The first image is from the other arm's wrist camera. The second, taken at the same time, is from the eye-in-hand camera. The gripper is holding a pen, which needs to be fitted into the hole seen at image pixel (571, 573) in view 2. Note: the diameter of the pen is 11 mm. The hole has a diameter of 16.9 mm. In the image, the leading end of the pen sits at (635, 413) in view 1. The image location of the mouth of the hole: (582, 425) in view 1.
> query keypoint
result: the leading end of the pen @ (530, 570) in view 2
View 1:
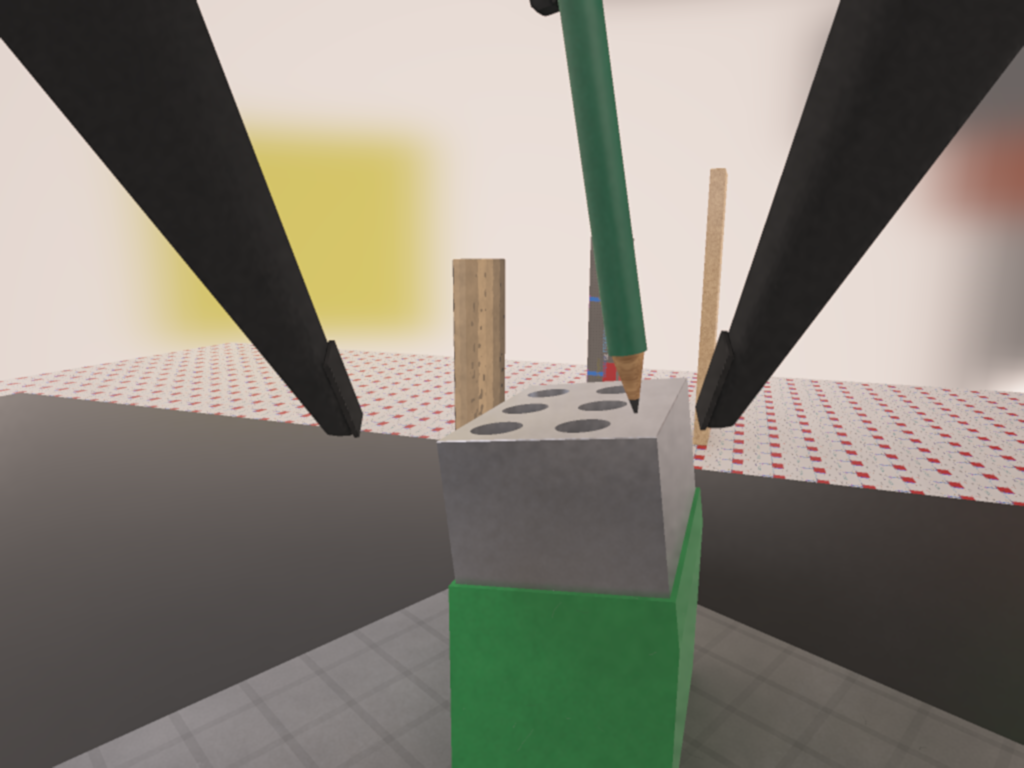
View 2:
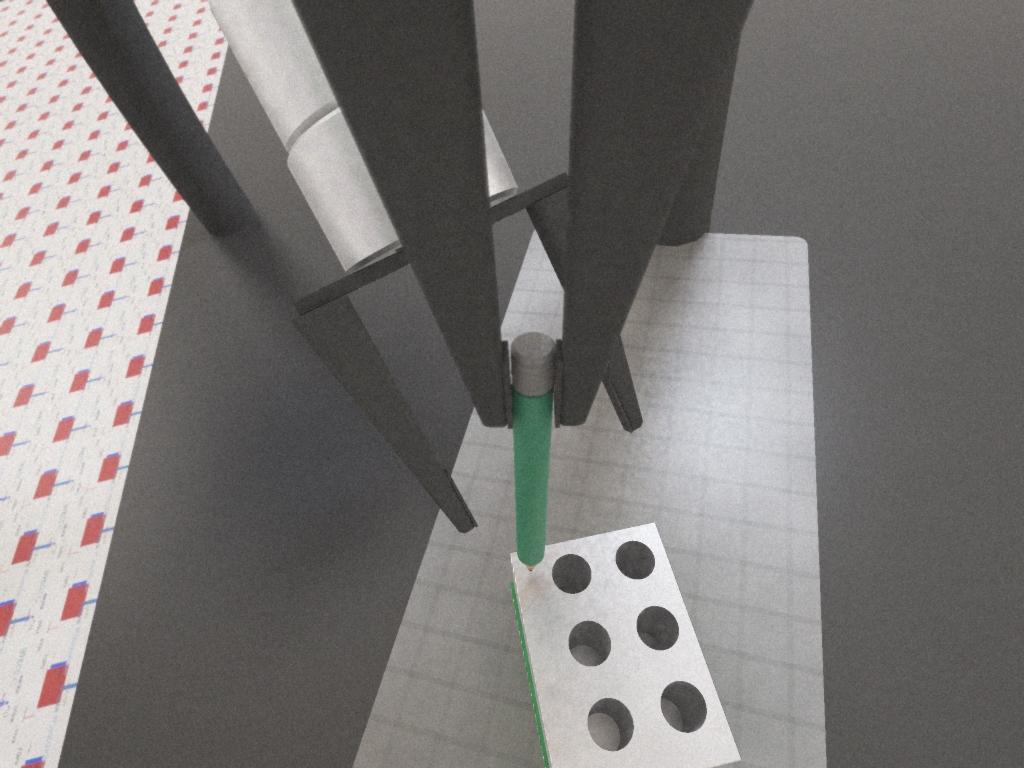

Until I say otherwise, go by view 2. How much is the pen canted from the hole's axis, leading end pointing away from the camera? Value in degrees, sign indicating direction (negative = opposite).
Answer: -4
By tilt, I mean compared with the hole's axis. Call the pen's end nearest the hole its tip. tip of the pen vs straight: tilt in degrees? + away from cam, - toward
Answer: -4°
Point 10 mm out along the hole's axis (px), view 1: (579, 393)
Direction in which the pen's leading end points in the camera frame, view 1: [0.17, 0.97, 0.20]
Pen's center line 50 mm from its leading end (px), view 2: (531, 514)
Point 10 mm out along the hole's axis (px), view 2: (572, 565)
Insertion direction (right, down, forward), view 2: [0.03, 0.59, 0.80]
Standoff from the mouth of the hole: 4 mm
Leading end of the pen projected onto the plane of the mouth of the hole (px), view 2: (530, 573)
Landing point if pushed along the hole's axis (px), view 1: (637, 427)
